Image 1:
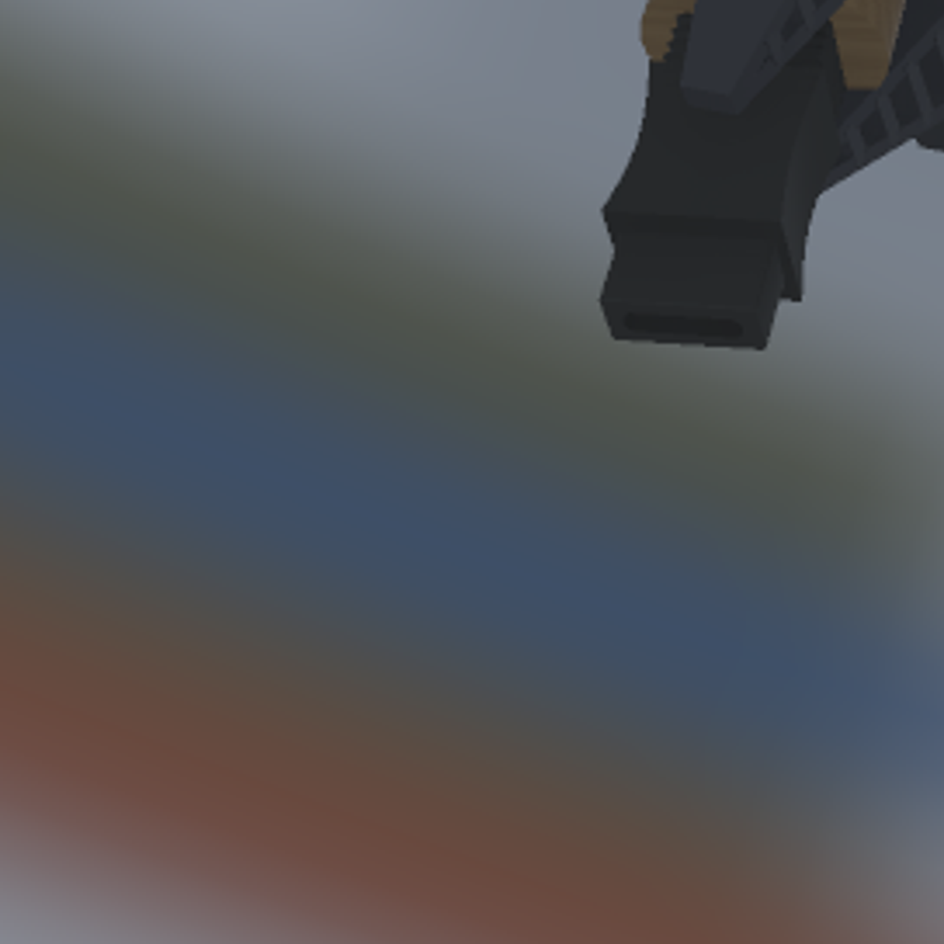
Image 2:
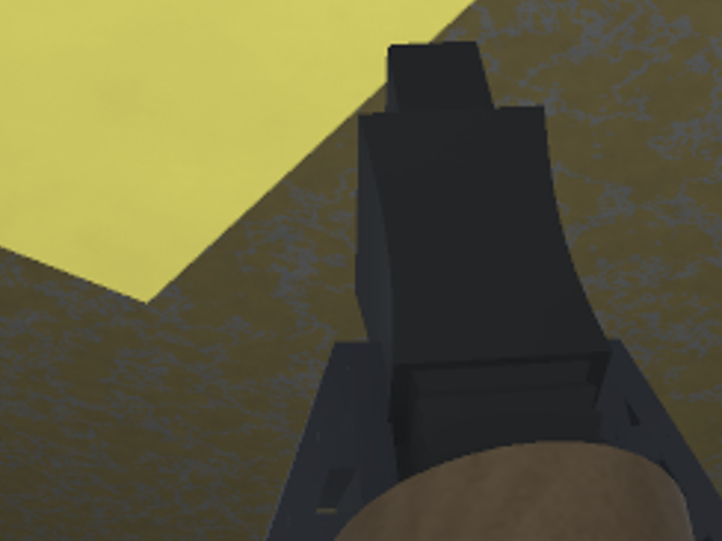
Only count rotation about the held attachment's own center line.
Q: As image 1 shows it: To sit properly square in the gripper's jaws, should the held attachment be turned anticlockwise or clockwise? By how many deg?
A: 6° anticlockwise
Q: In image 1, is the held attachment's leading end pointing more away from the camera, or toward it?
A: Toward
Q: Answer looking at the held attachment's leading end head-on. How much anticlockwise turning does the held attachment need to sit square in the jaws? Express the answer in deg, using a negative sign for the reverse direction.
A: +6
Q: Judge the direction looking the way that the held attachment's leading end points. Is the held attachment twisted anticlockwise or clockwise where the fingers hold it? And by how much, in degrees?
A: 6° anticlockwise
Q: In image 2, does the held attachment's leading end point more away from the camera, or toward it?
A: Away
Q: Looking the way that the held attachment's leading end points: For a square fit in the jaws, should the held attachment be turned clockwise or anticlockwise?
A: Clockwise
